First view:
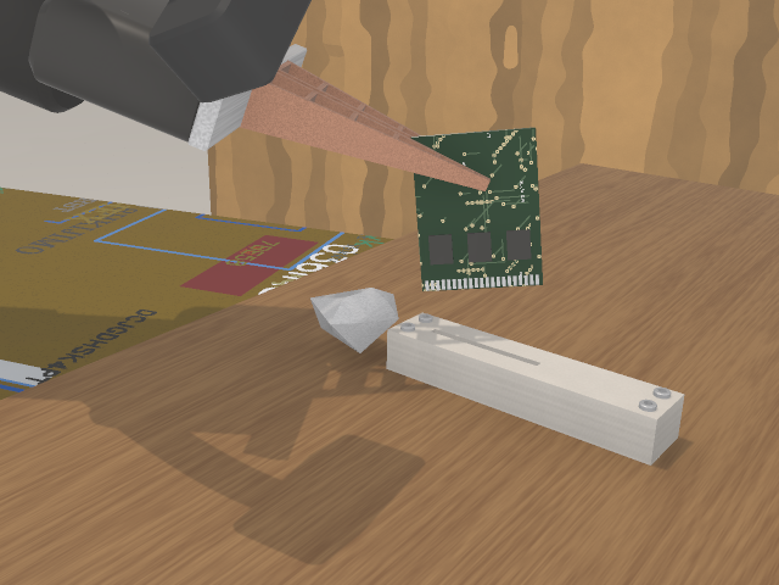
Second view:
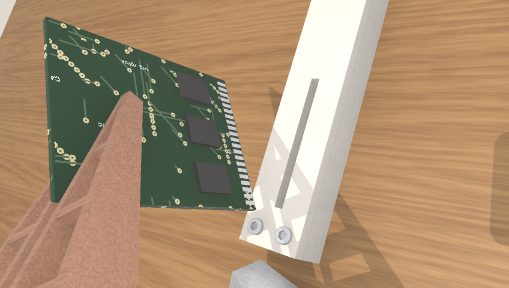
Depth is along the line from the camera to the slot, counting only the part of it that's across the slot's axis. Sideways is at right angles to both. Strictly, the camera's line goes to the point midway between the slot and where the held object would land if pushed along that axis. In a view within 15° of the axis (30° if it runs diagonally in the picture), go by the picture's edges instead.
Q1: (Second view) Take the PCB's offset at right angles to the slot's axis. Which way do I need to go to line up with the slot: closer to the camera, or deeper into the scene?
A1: Closer to the camera.
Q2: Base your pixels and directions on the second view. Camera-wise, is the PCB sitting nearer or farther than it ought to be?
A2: farther
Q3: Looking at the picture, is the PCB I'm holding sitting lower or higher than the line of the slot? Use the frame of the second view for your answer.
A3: lower
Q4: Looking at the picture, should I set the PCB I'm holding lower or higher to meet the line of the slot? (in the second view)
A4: higher
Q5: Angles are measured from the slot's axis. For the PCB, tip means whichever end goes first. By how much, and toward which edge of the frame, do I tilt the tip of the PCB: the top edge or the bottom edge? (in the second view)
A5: 11° toward the bottom edge
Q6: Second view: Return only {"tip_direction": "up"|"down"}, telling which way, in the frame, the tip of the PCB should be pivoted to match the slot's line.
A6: {"tip_direction": "down"}
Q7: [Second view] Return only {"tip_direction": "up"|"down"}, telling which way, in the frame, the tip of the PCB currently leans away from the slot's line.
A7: {"tip_direction": "up"}
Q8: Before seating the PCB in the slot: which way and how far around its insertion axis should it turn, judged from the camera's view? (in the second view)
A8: clockwise 32°
